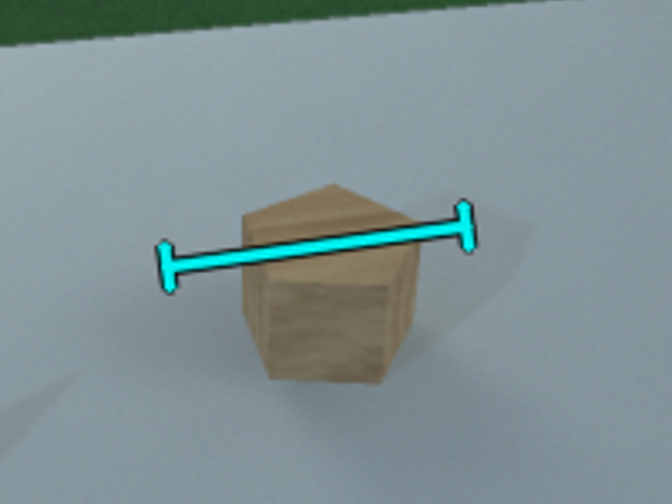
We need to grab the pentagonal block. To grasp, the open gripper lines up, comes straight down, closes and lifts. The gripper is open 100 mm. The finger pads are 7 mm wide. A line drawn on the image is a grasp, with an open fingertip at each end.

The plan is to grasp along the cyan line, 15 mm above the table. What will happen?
A finger catches its edge, and pushes it aside.
